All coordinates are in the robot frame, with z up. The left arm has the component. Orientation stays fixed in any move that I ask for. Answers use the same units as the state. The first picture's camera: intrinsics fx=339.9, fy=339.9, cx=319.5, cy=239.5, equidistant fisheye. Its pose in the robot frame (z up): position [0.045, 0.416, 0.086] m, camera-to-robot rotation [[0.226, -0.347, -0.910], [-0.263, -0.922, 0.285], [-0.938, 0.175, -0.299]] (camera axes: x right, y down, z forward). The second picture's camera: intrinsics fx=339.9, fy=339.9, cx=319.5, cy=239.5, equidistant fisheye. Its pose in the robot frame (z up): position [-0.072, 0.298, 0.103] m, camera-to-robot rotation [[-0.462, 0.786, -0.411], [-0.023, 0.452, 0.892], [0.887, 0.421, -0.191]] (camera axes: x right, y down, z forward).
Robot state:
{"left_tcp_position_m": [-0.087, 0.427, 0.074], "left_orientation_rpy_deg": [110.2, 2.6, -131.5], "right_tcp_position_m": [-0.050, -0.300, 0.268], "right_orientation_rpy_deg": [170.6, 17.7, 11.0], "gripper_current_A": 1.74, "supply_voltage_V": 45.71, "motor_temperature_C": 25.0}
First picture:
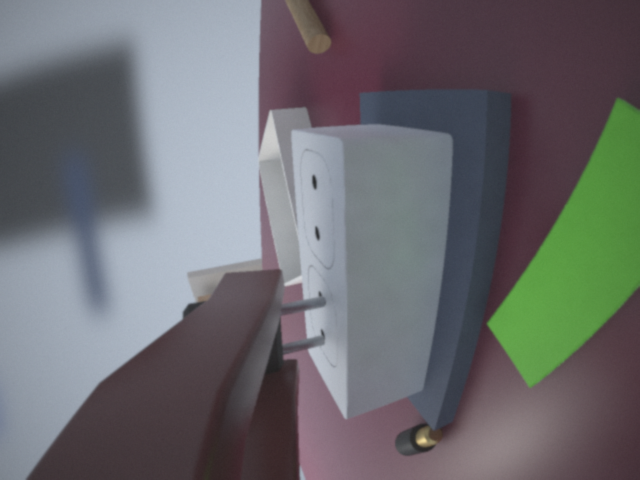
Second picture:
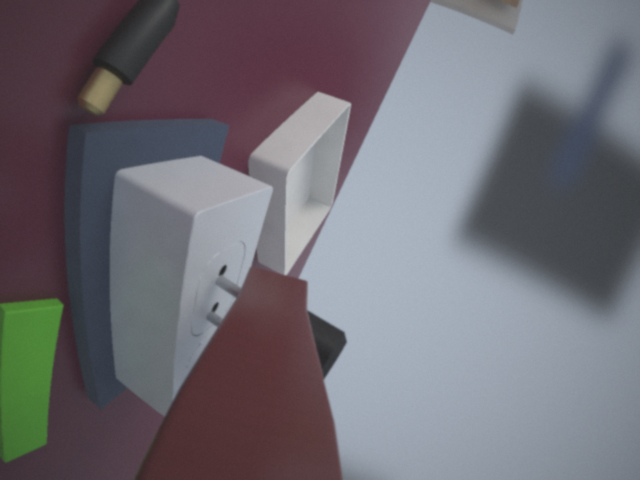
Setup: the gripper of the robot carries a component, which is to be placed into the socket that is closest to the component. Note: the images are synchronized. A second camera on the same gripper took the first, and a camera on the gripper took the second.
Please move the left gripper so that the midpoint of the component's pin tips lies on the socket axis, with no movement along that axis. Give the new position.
[-0.091, 0.429, 0.074]
